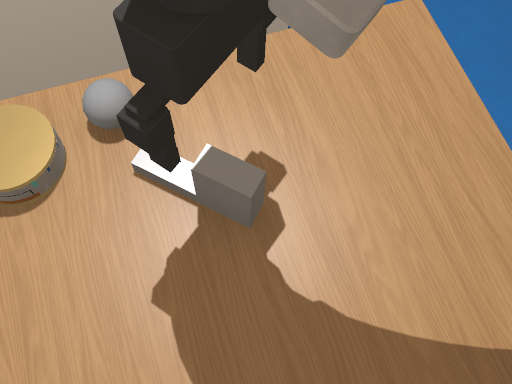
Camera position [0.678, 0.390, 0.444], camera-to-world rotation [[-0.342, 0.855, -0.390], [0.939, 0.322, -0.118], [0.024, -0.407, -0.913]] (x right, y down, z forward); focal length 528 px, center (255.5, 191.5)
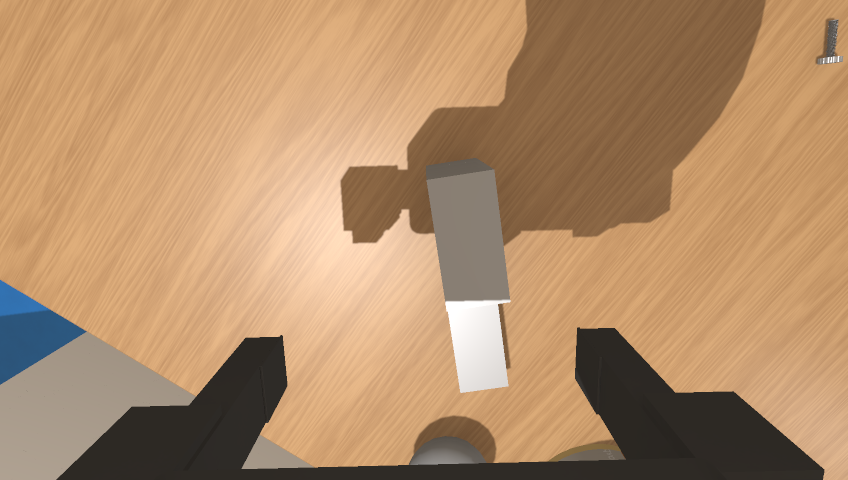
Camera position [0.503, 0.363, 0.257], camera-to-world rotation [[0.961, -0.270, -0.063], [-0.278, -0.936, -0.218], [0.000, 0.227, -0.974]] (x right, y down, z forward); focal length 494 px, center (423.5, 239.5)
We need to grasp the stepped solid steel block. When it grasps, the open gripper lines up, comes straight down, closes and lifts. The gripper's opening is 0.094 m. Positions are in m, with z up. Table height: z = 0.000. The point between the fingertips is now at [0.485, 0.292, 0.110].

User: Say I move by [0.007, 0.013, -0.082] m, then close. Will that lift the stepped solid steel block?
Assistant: Yes.
